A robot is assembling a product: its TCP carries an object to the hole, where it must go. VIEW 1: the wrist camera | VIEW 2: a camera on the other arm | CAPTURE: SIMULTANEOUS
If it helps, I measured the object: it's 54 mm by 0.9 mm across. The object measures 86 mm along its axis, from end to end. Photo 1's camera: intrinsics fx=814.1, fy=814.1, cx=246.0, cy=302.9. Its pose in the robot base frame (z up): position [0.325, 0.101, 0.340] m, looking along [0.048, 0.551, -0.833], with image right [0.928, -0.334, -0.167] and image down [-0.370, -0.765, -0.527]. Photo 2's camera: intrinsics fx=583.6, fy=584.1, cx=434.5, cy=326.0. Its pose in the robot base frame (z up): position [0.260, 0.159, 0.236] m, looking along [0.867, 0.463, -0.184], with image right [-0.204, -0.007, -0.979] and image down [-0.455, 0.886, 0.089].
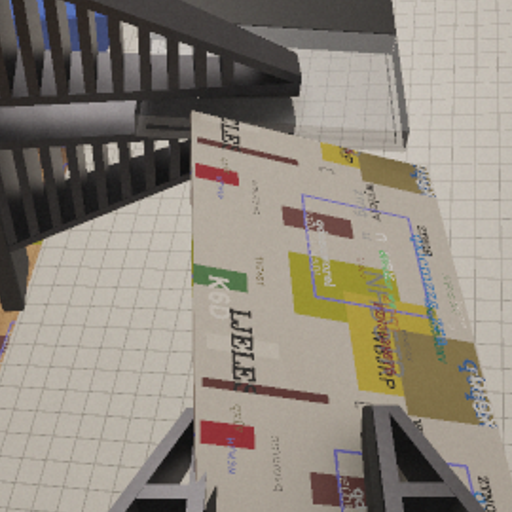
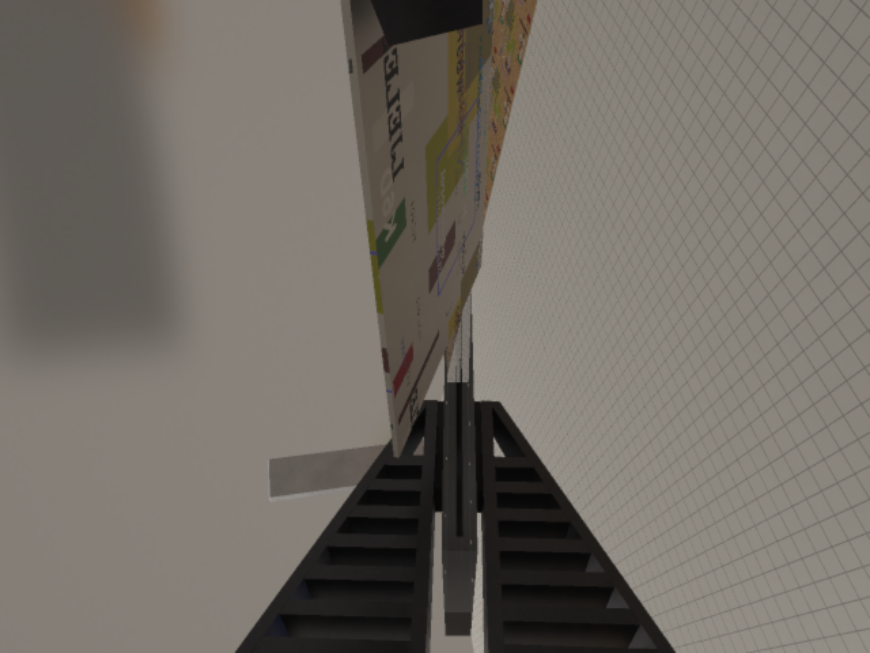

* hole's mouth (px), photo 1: (271, 133)
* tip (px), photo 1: (314, 141)
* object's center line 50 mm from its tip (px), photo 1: (343, 336)
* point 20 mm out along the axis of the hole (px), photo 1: (269, 199)
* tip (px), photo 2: (444, 346)
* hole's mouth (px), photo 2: (459, 398)
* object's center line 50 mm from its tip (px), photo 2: (442, 98)
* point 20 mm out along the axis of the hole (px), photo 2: (459, 332)
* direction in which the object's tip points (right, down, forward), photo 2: [0.02, 0.72, 0.70]
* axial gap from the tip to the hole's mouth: 5.0 mm
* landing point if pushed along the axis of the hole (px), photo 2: (444, 362)
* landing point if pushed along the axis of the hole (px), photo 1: (314, 126)
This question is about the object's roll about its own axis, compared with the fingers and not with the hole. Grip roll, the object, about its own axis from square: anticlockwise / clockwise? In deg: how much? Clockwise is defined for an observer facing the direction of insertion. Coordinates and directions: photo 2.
clockwise, 22.5 degrees
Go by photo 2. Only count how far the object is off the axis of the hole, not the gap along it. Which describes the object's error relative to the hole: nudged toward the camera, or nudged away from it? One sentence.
It's nudged away from the camera.
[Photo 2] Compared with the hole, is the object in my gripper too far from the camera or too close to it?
It's too far from the camera.
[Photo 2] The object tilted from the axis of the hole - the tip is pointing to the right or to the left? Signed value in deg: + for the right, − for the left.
-0.4
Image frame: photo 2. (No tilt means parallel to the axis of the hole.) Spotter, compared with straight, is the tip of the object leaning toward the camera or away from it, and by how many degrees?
Toward the camera, 4.9°
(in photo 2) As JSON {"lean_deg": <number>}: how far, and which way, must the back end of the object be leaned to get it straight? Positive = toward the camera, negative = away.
{"lean_deg": 4.9}
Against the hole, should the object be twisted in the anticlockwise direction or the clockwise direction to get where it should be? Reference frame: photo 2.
anticlockwise
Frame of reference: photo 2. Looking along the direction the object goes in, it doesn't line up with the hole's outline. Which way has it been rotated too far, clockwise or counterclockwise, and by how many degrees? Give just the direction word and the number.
clockwise 16.6
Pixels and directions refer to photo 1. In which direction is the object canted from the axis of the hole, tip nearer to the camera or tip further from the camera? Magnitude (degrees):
nearer, 0.8 degrees
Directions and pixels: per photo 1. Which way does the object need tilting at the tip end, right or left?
Right
